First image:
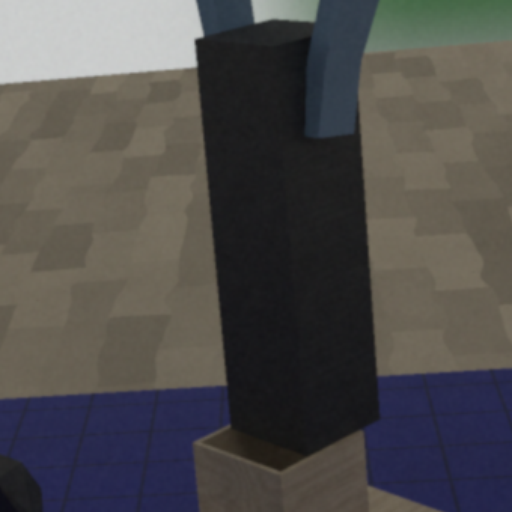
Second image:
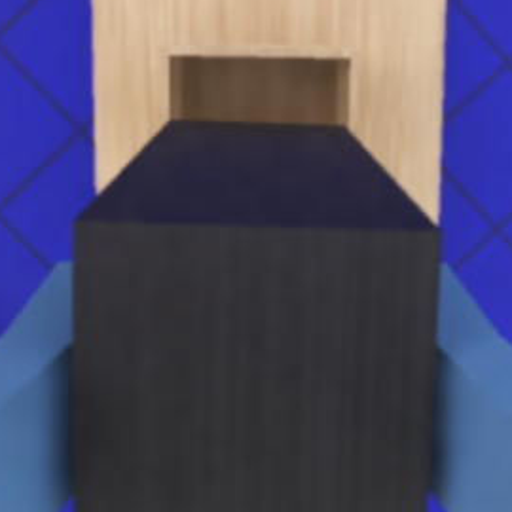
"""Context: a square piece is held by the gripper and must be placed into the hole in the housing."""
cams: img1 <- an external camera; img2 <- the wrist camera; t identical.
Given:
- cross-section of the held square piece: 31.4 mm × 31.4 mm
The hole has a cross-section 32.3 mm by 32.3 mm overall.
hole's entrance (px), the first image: [277, 437]
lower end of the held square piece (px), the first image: [305, 424]
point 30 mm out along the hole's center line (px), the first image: [269, 341]
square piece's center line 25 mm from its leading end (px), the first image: [298, 345]
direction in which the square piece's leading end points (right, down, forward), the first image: [0.11, 0.96, 0.25]
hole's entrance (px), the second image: [259, 147]
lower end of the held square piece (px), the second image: [255, 208]
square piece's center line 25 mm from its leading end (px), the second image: [255, 231]
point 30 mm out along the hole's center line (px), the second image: [260, 165]
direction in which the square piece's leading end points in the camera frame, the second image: [-0.07, -0.19, 0.98]
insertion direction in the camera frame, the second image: [-0.07, -0.19, 0.98]
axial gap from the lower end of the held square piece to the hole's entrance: 0.2 mm
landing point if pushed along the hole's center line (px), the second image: [255, 208]
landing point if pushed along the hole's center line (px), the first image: [305, 424]
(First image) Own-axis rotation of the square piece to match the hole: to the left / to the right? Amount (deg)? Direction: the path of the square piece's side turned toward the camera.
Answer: right, 1.2 degrees
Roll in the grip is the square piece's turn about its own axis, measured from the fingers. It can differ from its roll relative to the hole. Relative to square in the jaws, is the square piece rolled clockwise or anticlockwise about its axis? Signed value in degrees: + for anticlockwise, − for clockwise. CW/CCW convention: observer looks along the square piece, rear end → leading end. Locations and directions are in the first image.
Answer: -1.2
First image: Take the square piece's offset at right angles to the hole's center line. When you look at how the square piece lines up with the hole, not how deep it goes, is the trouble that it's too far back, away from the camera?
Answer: Yes
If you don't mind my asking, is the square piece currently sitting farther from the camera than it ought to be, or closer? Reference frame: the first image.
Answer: farther
